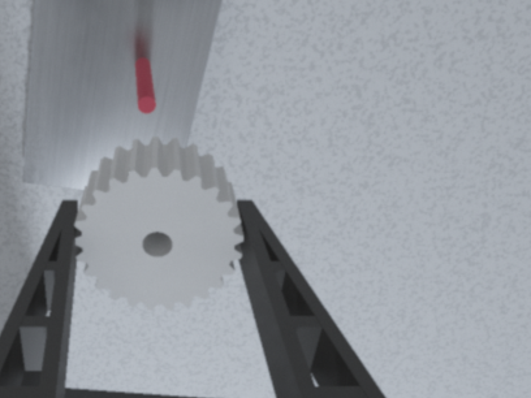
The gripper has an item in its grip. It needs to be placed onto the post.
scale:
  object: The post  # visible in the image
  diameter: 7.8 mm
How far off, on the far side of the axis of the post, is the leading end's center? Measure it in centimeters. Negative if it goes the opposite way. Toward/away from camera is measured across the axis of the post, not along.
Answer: -0.40
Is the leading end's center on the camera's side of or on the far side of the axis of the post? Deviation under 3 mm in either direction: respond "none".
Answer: Camera's side
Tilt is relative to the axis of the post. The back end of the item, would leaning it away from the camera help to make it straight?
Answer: Yes
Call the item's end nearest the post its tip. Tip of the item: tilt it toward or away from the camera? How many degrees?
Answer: Toward, 5°
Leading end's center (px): (158, 206)
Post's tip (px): (146, 105)
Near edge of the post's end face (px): (145, 96)
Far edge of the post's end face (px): (147, 113)
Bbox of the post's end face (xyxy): [137, 96, 156, 113]
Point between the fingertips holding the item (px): (156, 218)
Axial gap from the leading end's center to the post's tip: 8.28 cm
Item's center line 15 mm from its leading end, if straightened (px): (161, 237)
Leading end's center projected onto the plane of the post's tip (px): (146, 96)
